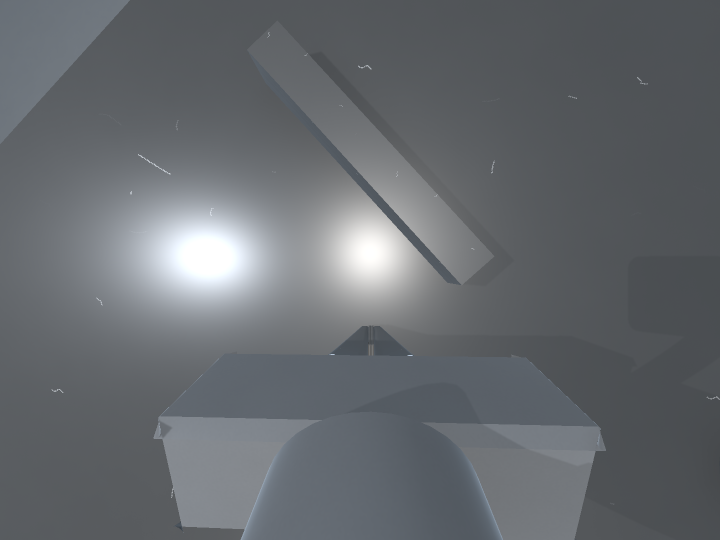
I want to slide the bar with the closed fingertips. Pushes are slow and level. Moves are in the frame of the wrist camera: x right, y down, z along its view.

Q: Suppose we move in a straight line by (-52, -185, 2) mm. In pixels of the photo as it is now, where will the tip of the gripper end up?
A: (294, 59)

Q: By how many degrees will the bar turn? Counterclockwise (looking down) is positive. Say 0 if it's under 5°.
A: -14
